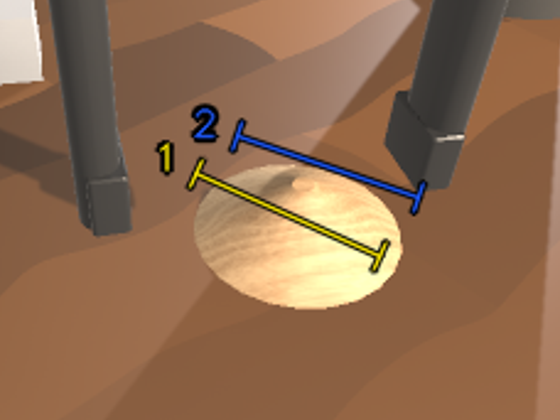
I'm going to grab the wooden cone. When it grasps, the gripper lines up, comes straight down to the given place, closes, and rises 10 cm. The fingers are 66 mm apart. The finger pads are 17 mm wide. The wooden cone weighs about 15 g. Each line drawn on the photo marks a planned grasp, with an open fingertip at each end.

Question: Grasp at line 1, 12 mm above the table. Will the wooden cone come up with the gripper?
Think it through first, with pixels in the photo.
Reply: Open fingertips: (196, 173) and (379, 256)
Way in: clear.
The fingers overlap it by 7 mm from their tips.
They meet a corner or a slope.
That's too steep for friction to hold.
Answer: No
